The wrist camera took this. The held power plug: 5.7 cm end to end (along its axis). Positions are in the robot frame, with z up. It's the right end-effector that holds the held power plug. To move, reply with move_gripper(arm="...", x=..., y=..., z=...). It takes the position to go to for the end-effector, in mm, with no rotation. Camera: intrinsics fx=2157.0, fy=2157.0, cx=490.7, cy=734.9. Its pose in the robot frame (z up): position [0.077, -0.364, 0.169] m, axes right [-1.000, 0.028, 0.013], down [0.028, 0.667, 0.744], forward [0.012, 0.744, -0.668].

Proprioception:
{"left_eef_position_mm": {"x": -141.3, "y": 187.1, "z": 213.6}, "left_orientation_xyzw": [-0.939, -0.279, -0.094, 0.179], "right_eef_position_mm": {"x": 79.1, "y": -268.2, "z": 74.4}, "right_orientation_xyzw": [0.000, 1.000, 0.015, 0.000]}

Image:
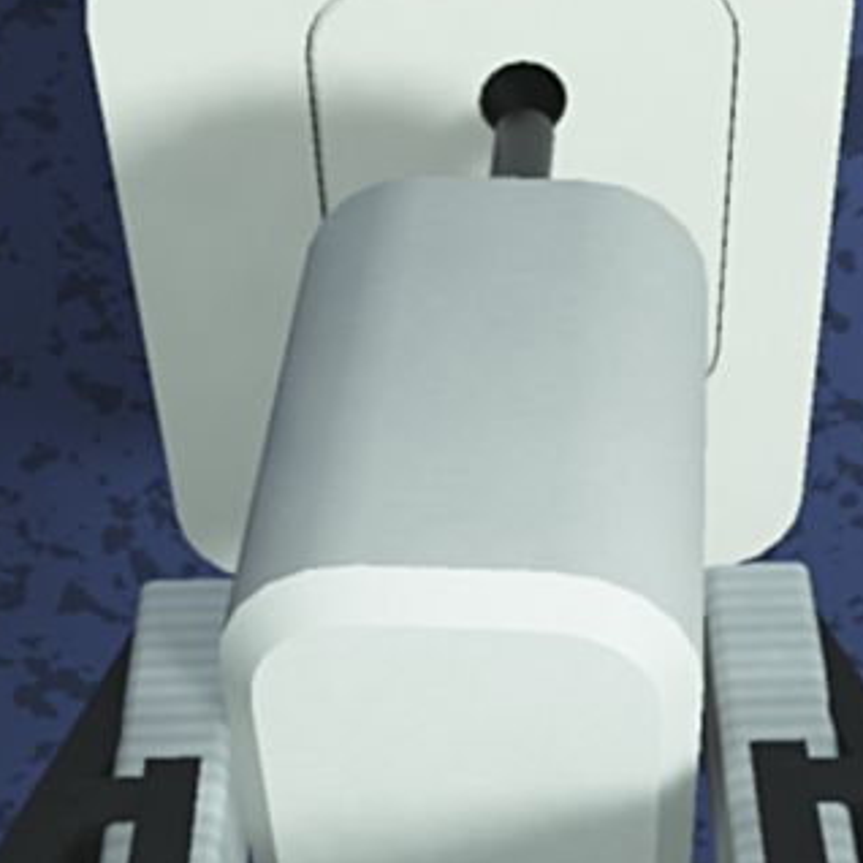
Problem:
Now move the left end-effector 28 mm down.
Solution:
move_gripper(arm="left", x=-141.3, y=187.1, z=185.6)
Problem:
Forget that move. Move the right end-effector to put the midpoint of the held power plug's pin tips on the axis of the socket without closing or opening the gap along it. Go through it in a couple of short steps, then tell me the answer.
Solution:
Now at {"x": 79.1, "y": -268.2, "z": 74.4}
Move by {"x": 0.1, "y": -1.3, "z": 0.0}
x: 79.1 + 0.1 = 79.2
y: -268.2 - 1.3 = -269.5
z: 74.4 + 0.0 = 74.4
So: move_gripper(arm="right", x=79.2, y=-269.5, z=74.4)
